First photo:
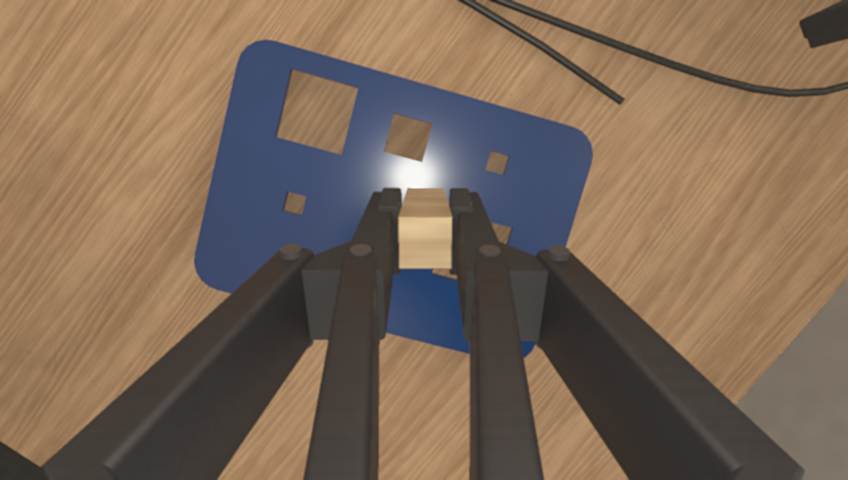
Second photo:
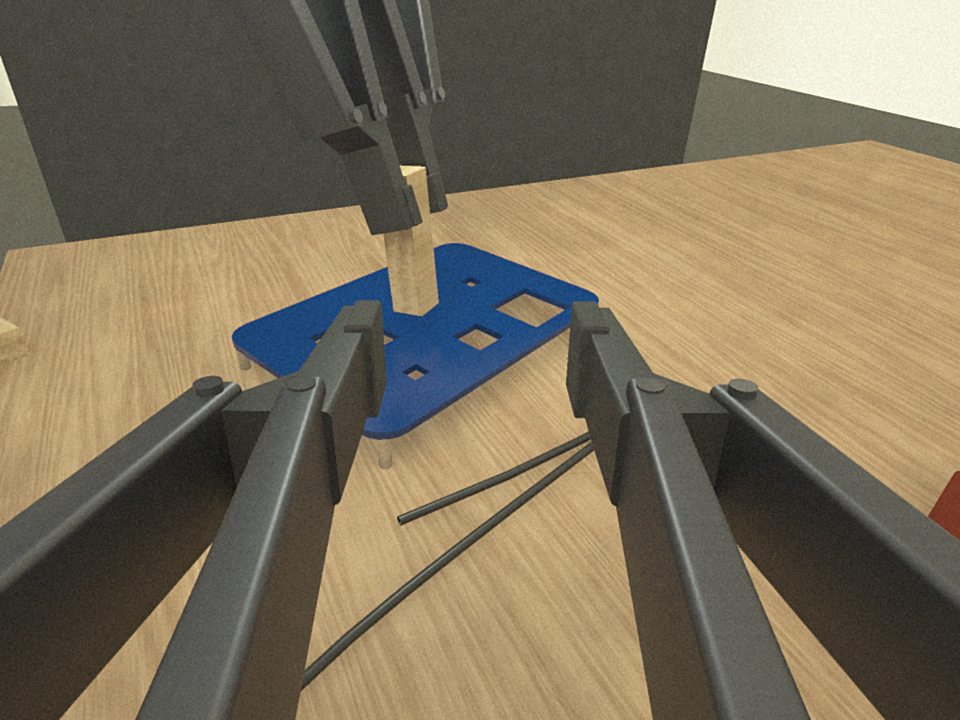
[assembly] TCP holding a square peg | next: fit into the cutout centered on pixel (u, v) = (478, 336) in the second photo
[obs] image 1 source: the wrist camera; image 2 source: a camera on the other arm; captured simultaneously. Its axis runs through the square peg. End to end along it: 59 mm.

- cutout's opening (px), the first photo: x=408, y=137
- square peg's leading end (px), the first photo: x=425, y=205
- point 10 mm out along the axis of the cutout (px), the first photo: x=407, y=135
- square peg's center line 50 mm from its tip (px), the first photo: x=425, y=235
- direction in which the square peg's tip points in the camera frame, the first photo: [0.00, -0.23, 0.97]
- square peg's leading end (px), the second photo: x=416, y=307
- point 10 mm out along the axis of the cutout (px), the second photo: x=478, y=316
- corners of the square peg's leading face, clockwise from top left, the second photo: x=393, y=311, x=411, y=299, x=438, y=303, x=422, y=316
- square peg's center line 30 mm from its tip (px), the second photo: x=408, y=241
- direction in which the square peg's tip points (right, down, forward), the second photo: [0.06, 0.87, 0.49]
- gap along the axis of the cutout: 10.4 mm
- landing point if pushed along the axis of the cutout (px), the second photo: x=417, y=328
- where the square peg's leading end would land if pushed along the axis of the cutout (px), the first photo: x=424, y=204
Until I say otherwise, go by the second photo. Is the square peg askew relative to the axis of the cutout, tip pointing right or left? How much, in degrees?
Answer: right, 5 degrees
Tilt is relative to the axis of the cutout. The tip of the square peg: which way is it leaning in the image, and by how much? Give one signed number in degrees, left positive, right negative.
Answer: -5°
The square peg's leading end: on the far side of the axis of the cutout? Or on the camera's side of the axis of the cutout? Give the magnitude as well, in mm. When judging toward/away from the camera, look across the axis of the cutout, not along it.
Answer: far side, 6.8 mm
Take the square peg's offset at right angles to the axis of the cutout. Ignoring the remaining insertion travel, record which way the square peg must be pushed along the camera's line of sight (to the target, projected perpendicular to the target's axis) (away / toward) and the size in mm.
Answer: Toward, 6.8 mm
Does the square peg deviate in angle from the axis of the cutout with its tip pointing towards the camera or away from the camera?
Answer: towards
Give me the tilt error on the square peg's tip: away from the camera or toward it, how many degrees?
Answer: Toward the camera, 4°
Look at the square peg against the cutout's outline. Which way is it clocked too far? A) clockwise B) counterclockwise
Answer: B
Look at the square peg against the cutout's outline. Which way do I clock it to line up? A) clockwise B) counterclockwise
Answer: A
